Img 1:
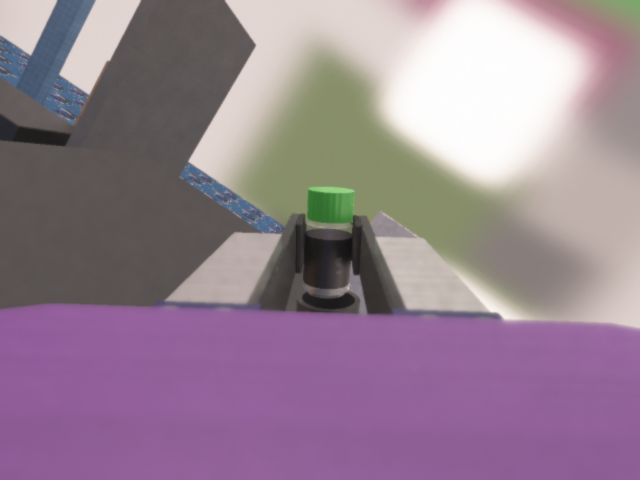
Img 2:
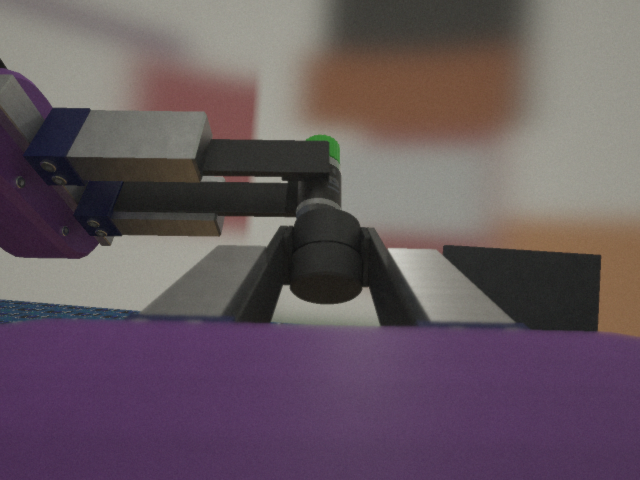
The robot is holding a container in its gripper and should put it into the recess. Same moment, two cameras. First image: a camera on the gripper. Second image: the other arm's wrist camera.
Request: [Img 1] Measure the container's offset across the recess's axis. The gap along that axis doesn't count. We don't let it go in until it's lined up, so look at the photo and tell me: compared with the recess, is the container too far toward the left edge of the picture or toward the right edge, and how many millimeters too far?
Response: Toward the left edge, 1.5 mm
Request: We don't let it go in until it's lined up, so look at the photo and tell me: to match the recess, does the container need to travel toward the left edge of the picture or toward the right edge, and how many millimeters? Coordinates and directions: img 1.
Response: Toward the right edge, 1.5 mm
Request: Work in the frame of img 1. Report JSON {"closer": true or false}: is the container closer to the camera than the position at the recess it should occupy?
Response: {"closer": true}
